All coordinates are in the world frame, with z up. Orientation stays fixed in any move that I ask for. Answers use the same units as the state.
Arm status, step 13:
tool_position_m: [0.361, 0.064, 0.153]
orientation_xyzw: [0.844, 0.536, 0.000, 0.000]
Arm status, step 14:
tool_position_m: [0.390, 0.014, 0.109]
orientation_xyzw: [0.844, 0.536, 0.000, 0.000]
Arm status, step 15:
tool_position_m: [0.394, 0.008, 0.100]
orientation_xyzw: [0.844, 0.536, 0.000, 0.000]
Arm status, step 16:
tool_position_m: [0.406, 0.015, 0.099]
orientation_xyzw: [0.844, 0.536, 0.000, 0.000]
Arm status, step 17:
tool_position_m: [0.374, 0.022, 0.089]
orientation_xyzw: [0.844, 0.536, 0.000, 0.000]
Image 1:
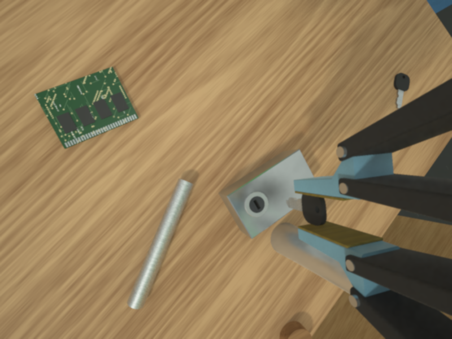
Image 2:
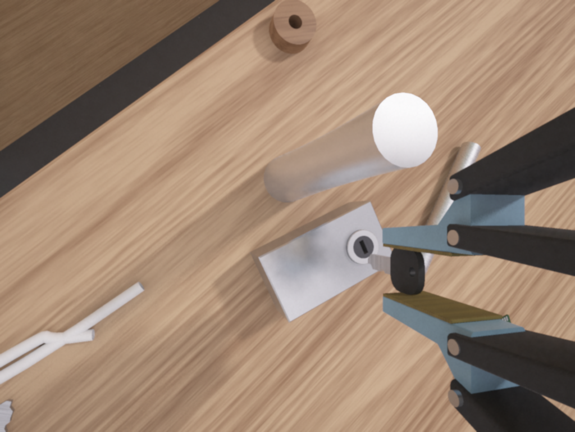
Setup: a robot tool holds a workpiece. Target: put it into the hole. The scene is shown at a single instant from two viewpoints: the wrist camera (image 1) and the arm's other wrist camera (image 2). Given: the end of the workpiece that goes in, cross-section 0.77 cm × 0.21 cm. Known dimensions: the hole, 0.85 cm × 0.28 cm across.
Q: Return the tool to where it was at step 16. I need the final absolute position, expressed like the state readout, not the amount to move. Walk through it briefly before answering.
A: Now at [0.374, 0.022, 0.089]
Move by [0.032, -0.007, 0.010]
x: 0.374 + 0.032 = 0.406
y: 0.022 - 0.007 = 0.015
z: 0.089 + 0.010 = 0.099
Answer: [0.406, 0.015, 0.099]
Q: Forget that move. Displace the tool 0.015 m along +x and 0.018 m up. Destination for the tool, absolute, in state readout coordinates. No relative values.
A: [0.389, 0.022, 0.107]
